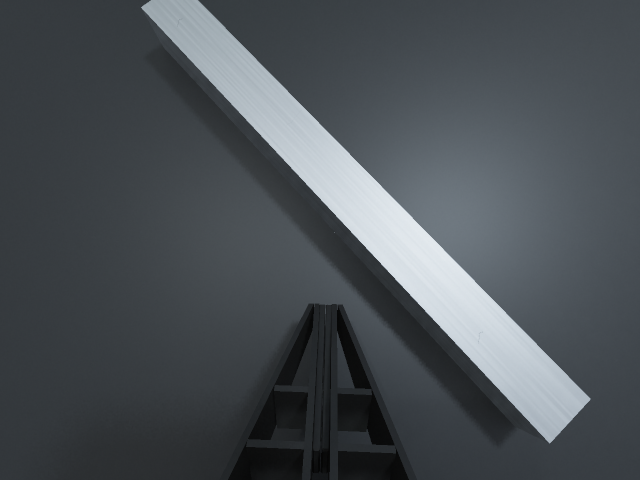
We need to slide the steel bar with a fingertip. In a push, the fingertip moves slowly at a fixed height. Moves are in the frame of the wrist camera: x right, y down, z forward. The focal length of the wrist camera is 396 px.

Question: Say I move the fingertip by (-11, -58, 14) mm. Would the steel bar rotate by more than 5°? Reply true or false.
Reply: true

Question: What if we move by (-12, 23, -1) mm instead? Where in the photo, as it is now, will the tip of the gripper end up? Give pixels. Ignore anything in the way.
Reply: (285, 393)
